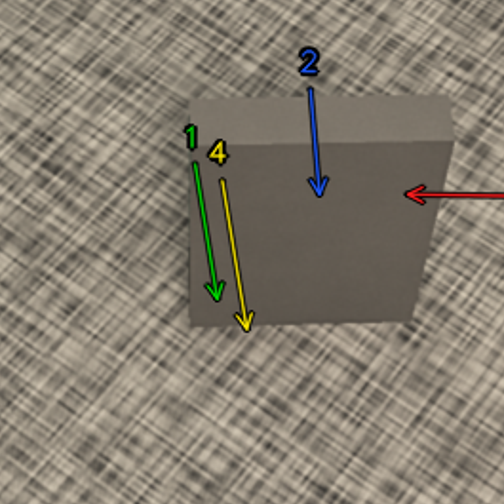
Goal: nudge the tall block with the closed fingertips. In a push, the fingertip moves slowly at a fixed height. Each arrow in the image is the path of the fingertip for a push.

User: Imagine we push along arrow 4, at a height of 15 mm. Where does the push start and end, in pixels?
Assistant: From (222, 180) to (246, 329)

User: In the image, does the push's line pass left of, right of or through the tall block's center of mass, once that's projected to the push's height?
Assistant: Left of it

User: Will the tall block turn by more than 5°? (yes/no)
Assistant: yes
